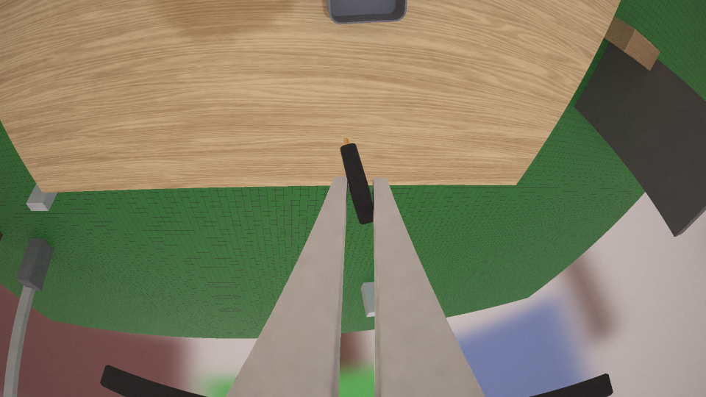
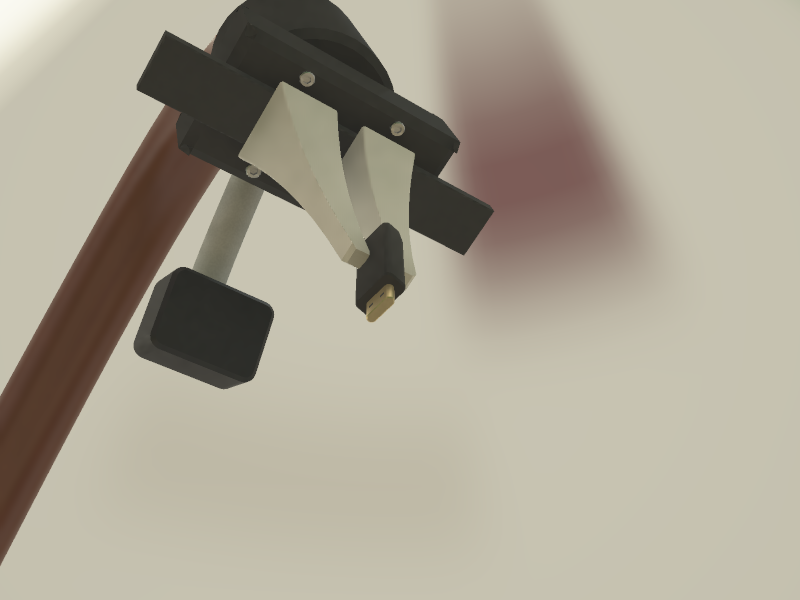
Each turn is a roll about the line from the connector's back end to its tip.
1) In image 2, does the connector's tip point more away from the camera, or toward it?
Toward

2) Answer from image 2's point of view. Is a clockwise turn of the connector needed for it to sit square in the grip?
No

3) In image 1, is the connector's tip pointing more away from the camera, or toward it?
Away

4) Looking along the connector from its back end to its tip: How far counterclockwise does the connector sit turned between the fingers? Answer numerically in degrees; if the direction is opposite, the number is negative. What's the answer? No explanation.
11

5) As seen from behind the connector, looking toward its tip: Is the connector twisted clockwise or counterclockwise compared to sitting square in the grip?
Counterclockwise
